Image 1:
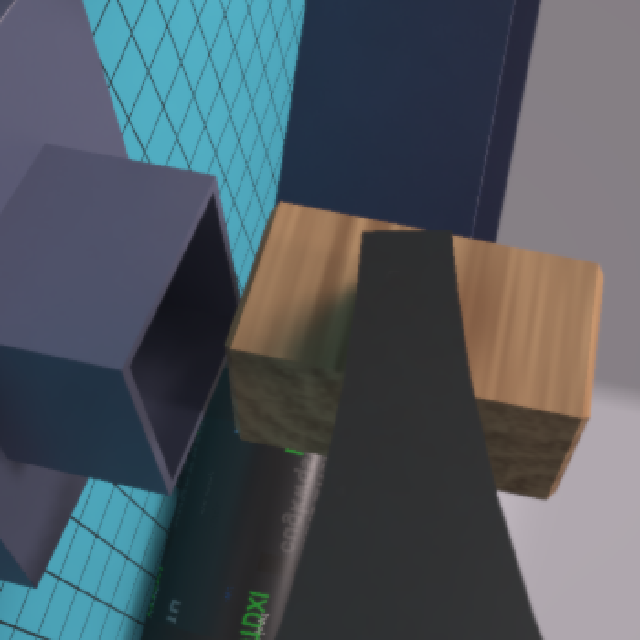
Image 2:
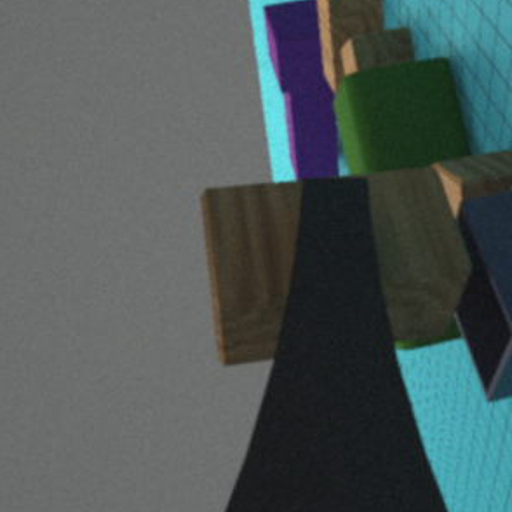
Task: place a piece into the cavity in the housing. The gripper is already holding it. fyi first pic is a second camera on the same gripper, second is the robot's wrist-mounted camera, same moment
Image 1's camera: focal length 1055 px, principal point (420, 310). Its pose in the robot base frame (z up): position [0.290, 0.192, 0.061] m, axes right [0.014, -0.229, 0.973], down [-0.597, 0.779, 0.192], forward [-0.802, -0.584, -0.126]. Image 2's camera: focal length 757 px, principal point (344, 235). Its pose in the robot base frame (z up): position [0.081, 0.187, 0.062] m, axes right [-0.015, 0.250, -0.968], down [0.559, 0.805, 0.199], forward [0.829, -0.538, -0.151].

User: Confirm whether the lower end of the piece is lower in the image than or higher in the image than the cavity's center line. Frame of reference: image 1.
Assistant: Higher

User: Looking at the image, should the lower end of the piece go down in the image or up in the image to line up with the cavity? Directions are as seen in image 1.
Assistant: Down

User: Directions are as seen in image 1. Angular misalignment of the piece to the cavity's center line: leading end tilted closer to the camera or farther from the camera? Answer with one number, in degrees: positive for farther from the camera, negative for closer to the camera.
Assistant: -6

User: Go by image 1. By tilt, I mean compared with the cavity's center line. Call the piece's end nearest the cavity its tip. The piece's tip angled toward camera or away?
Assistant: toward

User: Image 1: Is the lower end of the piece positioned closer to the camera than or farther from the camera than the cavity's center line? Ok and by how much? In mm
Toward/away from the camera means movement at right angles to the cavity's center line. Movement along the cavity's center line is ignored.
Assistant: 9.3 mm farther

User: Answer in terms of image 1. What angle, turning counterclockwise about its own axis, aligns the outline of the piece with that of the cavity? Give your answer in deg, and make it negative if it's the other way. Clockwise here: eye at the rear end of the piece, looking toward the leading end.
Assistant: -1
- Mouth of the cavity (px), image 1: (192, 339)
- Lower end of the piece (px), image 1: (252, 321)
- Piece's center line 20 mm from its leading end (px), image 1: (418, 354)
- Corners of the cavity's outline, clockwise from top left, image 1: (213, 191), (240, 319), (172, 481), (129, 366)
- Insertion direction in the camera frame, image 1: [-0.97, -0.19, 0.13]
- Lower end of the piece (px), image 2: (444, 252)
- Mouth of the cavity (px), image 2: (474, 305)
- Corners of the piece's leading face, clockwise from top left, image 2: (439, 174), (472, 267), (448, 327), (420, 240)
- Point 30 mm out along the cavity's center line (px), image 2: (302, 343)
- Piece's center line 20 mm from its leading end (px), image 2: (328, 266)
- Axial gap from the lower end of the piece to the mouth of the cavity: 3.5 mm
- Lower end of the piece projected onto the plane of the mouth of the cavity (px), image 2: (463, 248)
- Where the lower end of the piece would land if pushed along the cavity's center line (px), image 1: (224, 315)

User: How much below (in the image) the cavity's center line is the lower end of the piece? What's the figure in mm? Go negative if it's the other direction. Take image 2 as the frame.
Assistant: -9.8
